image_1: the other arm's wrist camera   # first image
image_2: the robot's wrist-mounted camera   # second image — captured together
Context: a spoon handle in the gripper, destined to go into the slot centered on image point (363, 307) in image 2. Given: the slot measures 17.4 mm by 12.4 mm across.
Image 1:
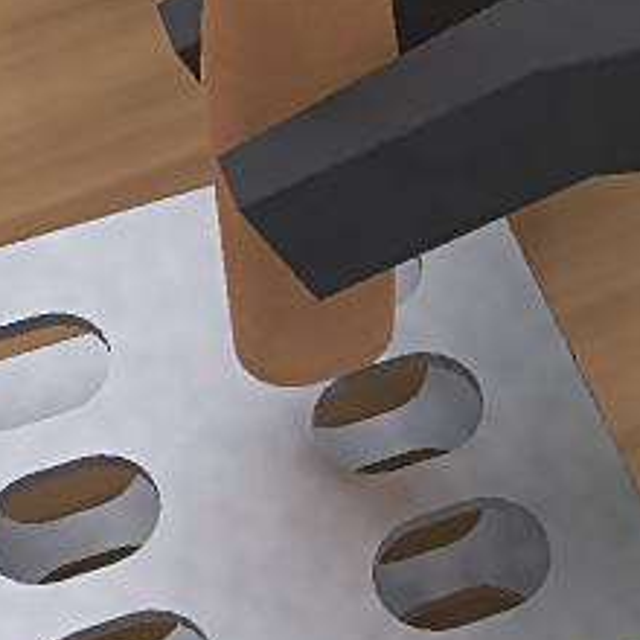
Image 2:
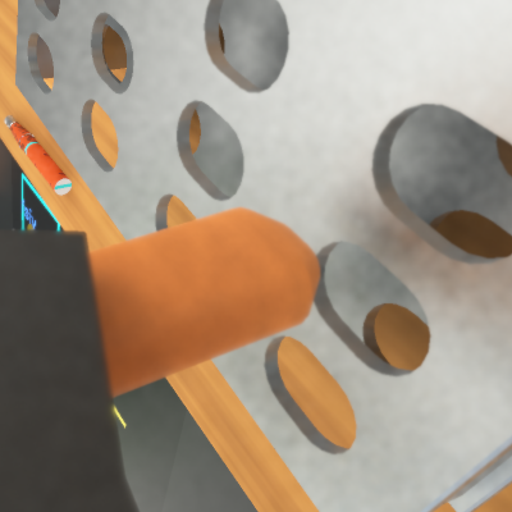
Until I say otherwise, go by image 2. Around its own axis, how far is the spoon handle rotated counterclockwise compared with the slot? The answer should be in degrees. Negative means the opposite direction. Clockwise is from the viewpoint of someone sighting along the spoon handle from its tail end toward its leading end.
0
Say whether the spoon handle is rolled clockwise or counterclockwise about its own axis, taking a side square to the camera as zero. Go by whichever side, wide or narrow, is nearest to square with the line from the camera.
counterclockwise
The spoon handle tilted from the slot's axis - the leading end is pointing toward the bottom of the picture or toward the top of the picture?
up
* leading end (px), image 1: x=315, y=354
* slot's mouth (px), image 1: x=398, y=411
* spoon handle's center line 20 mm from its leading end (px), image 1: x=309, y=233
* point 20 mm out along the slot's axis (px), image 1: x=388, y=296
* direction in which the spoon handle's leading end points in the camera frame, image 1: [-0.07, 0.49, 0.87]
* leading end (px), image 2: x=289, y=256
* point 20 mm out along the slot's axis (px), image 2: x=220, y=352
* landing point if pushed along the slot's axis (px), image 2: x=340, y=242
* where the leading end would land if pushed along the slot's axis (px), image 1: x=321, y=396
